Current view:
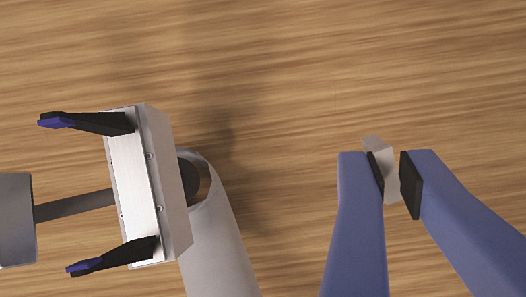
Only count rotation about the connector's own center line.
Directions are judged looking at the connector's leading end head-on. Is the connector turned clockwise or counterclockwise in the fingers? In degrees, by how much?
clockwise, 15.4°
